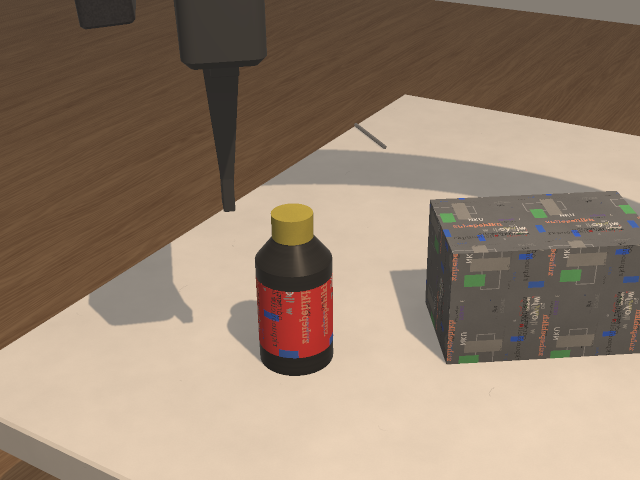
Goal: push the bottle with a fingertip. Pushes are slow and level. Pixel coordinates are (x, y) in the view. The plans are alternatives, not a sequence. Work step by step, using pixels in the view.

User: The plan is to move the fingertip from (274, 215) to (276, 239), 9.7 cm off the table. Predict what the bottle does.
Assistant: Center of mass: (294, 297)
The push is 9.7 cm up, and the edge of the base is 2.6 cm past the center of mass.
Tipping takes table friction over about 0.3, and most tables have more.
Answer: It starts to tip over.

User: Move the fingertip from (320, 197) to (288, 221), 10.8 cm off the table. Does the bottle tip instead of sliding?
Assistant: Center of mass: (294, 297)
The push is 10.8 cm up, and the edge of the base is 2.6 cm past the center of mass.
Tipping takes table friction over about 0.2, and most tables have more.
Answer: Yes.
